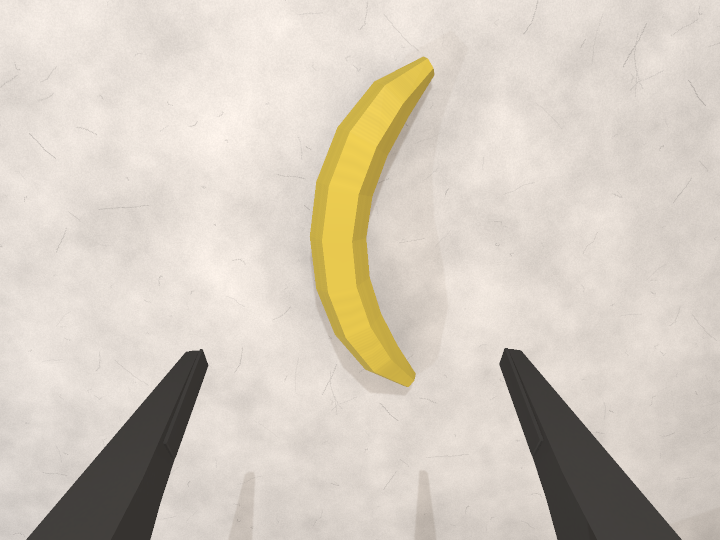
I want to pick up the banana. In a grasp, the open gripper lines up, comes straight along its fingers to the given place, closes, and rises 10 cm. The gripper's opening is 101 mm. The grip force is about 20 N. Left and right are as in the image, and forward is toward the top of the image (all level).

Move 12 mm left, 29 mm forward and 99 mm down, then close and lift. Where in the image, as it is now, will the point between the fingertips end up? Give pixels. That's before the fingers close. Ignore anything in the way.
(333, 232)

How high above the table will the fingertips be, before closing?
13 mm

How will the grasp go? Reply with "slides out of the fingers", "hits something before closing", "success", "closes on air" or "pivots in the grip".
success

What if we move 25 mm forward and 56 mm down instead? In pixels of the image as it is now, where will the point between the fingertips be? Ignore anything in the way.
(354, 254)

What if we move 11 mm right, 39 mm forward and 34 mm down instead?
(382, 228)

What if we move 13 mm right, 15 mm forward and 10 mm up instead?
(396, 325)

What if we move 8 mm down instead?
(355, 346)
